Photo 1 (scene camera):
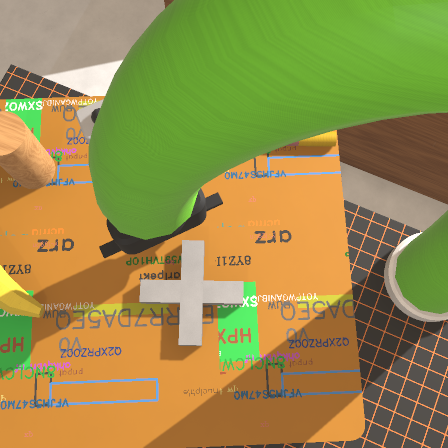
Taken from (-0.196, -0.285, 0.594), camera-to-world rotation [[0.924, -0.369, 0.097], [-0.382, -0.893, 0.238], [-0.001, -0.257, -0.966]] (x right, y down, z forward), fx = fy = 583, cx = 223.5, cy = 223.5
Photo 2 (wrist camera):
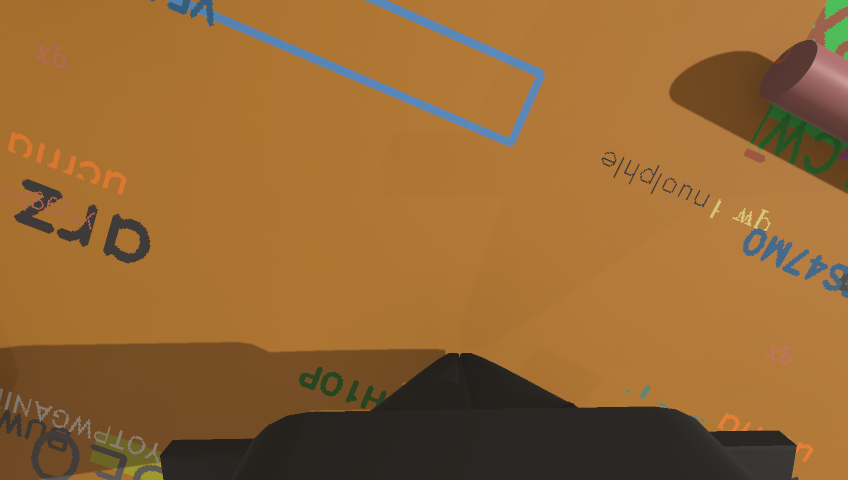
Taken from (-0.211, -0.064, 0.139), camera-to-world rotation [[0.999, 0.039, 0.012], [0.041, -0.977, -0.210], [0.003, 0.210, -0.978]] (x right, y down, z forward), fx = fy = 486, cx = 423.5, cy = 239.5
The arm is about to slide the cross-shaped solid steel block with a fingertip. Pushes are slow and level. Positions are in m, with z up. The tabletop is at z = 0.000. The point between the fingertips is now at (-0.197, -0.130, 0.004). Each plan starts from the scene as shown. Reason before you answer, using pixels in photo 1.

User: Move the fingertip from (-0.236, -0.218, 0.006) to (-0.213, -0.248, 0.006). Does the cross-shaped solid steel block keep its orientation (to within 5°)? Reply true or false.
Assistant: Center of mass: (191, 292)
Path: (161, 330) to (194, 349)
Looking along the push, its line passes 0.048 m right of the center of mass.
Pushing on the right turns it counterclockwise.
Answer: false

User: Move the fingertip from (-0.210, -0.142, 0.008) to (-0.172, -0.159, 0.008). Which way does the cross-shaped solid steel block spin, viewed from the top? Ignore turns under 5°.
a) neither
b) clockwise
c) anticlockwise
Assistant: Center of mass: (191, 292)
Path: (158, 251) to (199, 251)
Looking along the push, its line passes 0.042 m left of the center of mass.
Pushing on the left turns it clockwise.
Answer: b

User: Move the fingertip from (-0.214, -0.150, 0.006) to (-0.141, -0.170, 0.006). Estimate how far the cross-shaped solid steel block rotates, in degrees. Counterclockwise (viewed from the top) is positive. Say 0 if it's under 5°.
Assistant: Center of mass: (191, 292)
Path: (158, 260) to (230, 251)
Looking along the push, its line passes 0.037 m left of the center of mass.
Pushing on the left turns it clockwise.
Answer: -45

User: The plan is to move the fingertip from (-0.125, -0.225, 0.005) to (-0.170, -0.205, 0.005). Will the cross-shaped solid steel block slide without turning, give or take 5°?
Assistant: Center of mass: (191, 292)
Path: (266, 293) to (218, 293)
The line of the push goes through the center of mass.
That leaves almost no lever to turn it.
Answer: Yes.
